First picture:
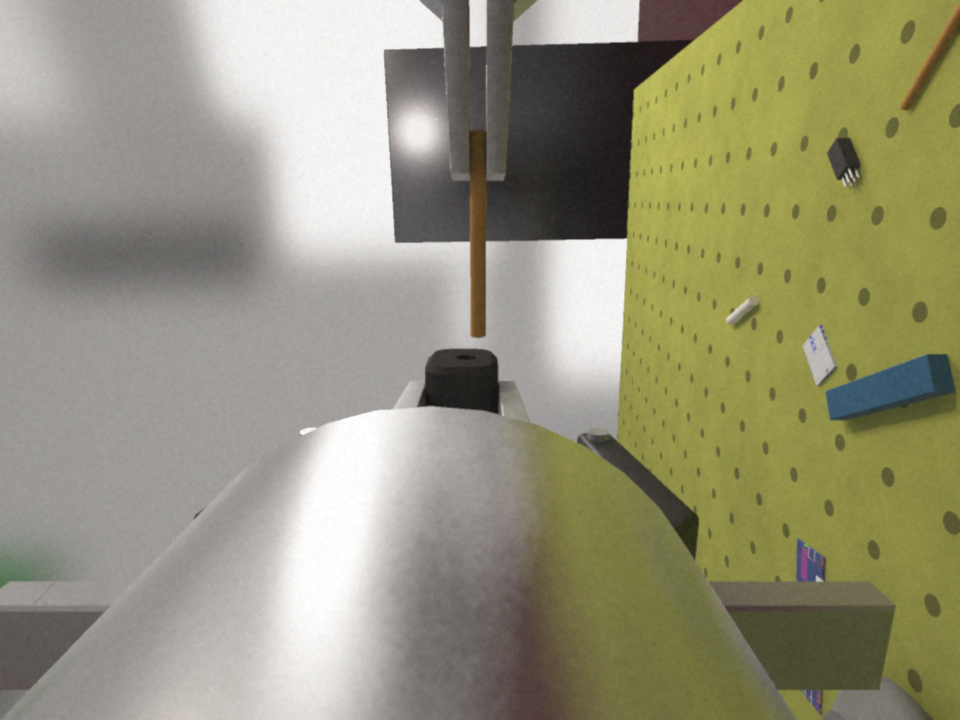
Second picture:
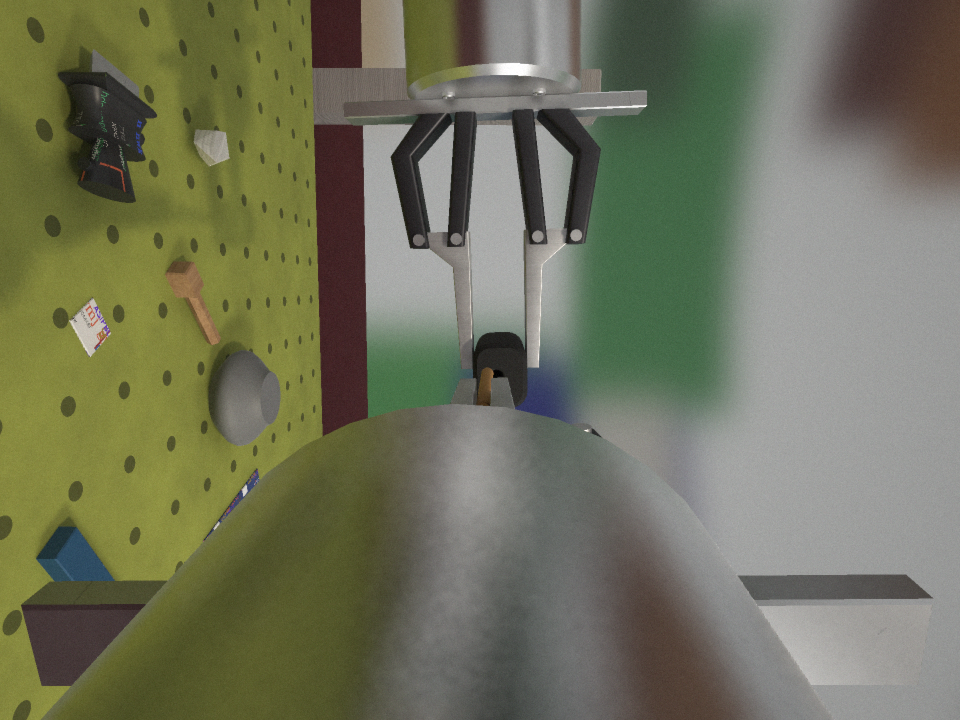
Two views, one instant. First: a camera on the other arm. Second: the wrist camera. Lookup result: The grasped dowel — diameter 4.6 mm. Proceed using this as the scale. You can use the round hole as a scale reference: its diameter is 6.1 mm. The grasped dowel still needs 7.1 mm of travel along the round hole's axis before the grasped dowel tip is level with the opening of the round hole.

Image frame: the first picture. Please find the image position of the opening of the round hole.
[467, 357]
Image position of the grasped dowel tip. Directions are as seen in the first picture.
[478, 336]
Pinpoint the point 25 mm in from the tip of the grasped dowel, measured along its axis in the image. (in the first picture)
[478, 252]
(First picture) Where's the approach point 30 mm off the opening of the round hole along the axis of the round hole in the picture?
[466, 258]
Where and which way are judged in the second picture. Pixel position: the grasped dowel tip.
[487, 373]
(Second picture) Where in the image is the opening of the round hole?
[496, 377]
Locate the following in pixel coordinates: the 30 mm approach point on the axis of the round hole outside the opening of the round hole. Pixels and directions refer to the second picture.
[495, 393]
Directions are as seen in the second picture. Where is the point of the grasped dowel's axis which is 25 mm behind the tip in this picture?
[485, 386]
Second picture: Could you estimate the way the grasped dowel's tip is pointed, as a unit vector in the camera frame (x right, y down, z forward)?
[0.03, -0.16, 0.99]
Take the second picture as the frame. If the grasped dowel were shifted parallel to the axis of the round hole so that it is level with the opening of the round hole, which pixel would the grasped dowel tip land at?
[487, 370]
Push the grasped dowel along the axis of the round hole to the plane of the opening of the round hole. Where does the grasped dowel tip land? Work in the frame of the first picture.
[478, 359]
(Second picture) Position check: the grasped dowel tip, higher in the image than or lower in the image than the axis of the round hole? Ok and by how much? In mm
2.9 mm higher
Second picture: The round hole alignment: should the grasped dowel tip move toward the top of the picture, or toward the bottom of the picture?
Down
